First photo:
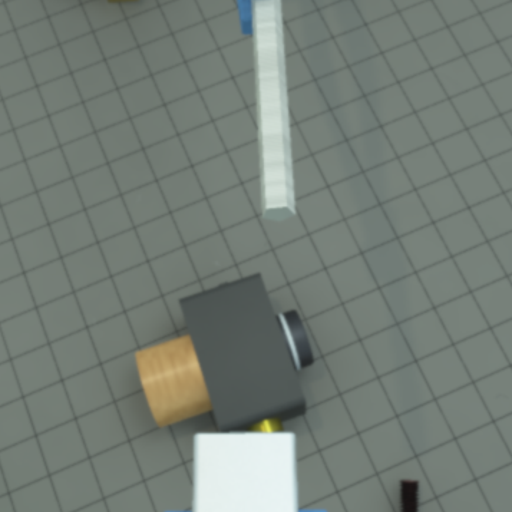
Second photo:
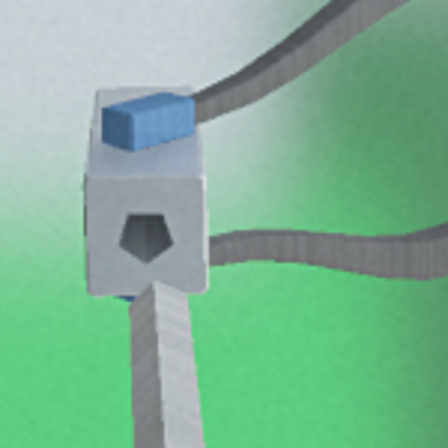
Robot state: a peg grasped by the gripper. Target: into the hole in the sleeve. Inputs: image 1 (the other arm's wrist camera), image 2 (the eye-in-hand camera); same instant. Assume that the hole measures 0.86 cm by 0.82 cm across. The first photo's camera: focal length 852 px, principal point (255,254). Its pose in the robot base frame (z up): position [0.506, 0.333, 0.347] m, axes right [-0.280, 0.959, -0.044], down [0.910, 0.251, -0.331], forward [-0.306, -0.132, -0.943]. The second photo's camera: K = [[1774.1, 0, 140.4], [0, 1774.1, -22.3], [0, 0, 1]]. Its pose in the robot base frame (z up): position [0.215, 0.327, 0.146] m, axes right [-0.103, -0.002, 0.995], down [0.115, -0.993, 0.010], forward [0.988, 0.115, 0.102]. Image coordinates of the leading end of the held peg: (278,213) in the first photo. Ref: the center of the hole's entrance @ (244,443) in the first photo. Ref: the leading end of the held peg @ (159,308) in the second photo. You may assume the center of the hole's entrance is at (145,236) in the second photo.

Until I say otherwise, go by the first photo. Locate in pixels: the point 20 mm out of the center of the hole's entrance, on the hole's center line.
(244,347)
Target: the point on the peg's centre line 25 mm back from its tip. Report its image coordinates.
(272,118)
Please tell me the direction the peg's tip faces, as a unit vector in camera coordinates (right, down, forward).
[0.04, 0.91, -0.41]
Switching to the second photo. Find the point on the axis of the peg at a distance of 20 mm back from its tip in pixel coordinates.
(164,378)
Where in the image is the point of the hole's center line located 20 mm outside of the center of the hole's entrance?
(145,282)
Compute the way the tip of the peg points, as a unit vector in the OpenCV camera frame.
[-0.02, -0.21, 0.98]
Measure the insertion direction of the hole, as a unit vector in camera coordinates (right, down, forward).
[0.01, -0.18, 0.98]
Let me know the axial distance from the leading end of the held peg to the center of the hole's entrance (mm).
50
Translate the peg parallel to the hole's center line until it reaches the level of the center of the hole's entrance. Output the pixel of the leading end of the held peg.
(158,187)
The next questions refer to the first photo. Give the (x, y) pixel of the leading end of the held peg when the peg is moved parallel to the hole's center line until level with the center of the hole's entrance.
(284,440)
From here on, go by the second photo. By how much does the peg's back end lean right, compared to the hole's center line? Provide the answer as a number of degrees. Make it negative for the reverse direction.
+2
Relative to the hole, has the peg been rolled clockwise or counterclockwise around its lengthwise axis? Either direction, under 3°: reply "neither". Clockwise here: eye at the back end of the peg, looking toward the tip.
clockwise
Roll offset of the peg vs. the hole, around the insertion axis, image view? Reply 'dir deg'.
cw 27
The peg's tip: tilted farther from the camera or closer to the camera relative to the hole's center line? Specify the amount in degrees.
2° closer
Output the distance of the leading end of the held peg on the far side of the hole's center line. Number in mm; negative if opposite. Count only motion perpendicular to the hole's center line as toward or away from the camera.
-8
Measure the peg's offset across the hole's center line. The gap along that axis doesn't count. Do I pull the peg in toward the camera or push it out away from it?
Push it out away from the camera, 8 mm.
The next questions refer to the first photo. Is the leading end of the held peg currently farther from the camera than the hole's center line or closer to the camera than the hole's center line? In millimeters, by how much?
2 mm closer
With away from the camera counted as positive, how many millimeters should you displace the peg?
2 mm
